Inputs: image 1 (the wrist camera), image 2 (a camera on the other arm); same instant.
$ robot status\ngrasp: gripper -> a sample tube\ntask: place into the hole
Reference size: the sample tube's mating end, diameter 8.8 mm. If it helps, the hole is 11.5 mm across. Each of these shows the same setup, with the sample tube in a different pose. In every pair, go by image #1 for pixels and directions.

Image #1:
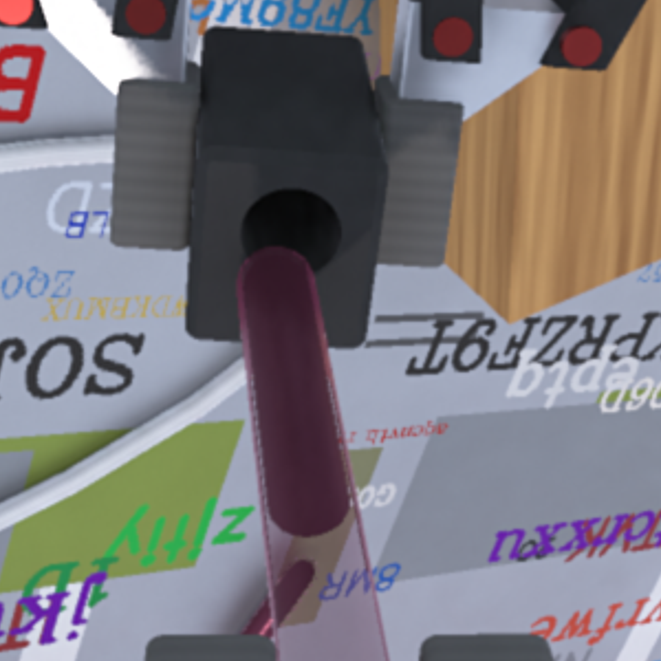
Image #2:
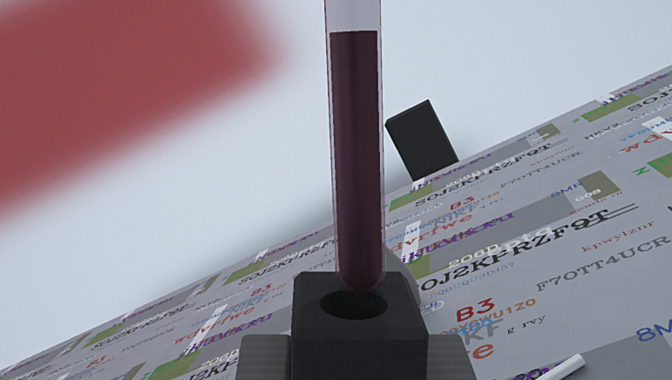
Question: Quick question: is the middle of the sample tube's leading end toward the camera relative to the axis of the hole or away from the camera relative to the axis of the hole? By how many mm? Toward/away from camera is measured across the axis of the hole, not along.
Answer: 4.1 mm away
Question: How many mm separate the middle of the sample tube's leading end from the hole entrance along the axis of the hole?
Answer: 0.2 mm

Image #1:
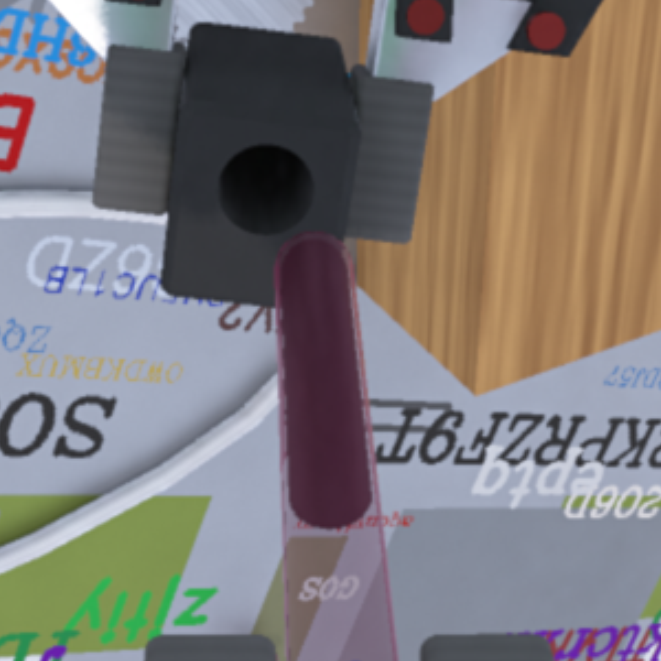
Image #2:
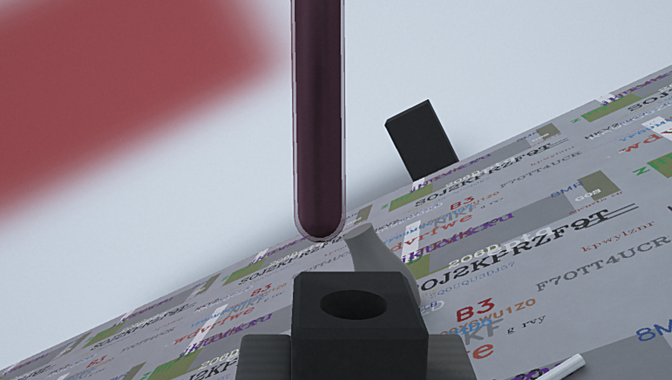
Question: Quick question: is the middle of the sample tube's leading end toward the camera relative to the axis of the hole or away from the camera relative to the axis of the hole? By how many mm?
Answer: 4.2 mm away
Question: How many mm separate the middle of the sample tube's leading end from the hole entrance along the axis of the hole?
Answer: 10.0 mm

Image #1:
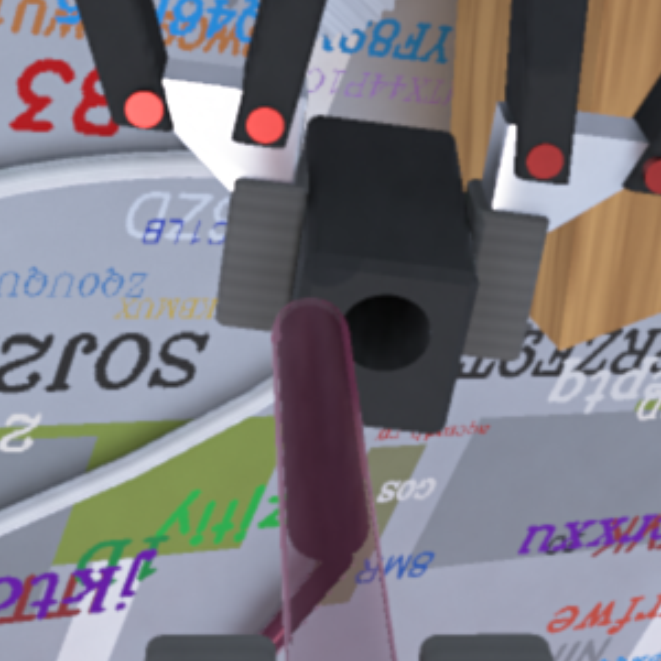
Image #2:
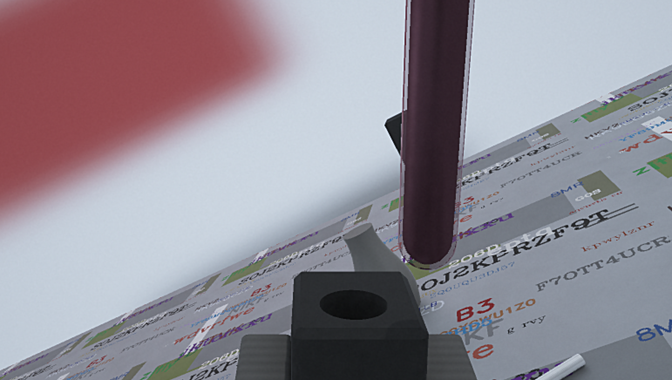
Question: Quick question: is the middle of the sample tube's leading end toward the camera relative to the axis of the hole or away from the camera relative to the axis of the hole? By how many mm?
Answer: 8.6 mm toward
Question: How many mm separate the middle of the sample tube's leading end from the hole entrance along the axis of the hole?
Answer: 9.7 mm
